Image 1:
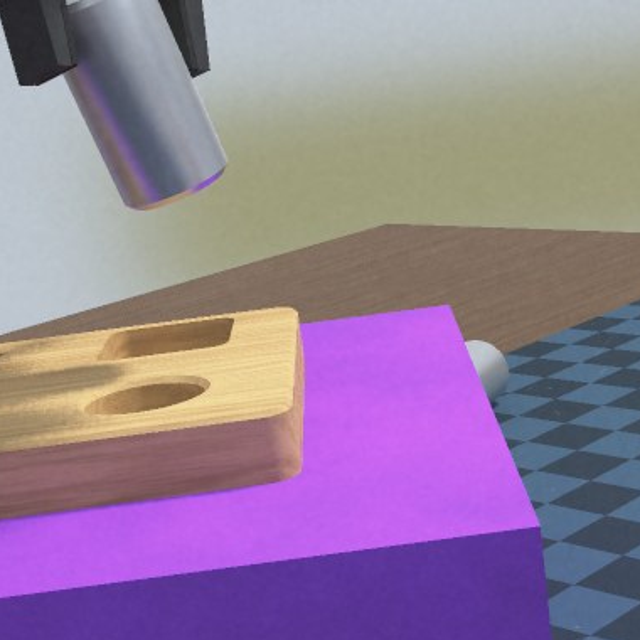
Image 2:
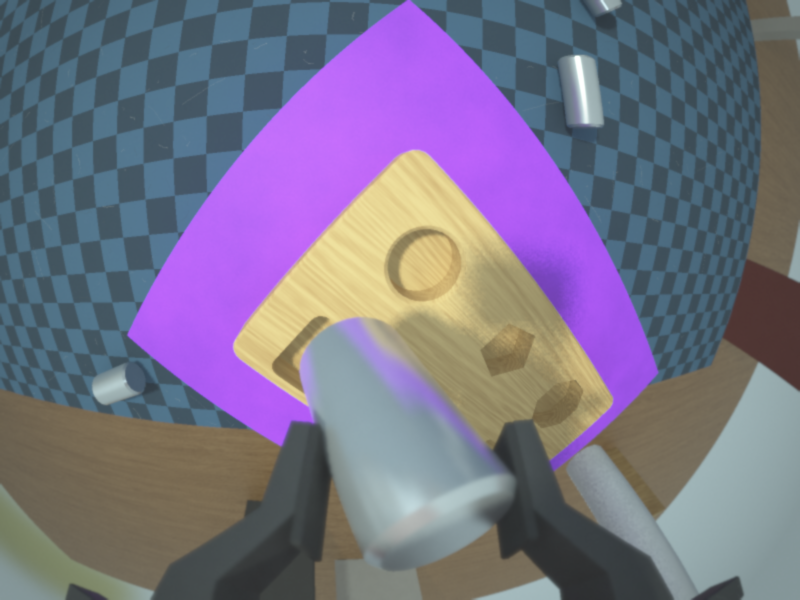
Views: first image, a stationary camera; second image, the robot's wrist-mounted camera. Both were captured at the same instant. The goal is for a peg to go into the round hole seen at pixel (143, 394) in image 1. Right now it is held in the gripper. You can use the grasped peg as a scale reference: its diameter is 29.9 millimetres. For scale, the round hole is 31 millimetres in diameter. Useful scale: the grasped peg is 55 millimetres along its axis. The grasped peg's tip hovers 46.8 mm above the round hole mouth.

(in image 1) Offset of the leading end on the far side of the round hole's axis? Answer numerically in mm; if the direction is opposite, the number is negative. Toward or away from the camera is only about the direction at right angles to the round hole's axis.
+28.4
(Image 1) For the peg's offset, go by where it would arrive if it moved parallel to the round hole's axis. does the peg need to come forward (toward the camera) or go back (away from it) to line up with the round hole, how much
forward, 28.4 mm
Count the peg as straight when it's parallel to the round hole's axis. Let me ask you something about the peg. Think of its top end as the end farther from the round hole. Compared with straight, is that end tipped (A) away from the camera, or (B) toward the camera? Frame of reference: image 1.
B
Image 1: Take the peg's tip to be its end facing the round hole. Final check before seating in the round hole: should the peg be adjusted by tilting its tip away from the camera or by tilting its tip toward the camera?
It should be adjusted by tilting its tip 5° toward the camera.
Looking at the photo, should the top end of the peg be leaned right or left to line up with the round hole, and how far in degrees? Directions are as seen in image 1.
Right, 15°
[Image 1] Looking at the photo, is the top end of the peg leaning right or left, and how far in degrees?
Left, 15°
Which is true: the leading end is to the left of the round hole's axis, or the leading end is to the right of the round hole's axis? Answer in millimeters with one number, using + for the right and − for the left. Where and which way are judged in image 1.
+17.9
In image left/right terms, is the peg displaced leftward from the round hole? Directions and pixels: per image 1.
No
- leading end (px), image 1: (179, 188)
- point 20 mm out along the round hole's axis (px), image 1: (130, 318)
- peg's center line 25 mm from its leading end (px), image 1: (139, 101)
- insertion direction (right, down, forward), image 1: [0.12, 0.95, 0.28]
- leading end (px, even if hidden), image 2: (351, 360)
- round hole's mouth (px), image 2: (426, 267)
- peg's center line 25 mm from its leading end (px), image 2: (385, 424)
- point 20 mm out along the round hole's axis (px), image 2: (439, 284)
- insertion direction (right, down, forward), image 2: [-0.14, -0.37, 0.92]
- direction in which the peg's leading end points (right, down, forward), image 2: [-0.39, -0.43, 0.82]
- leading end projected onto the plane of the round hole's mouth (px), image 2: (349, 298)
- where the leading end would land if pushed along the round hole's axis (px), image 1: (206, 357)
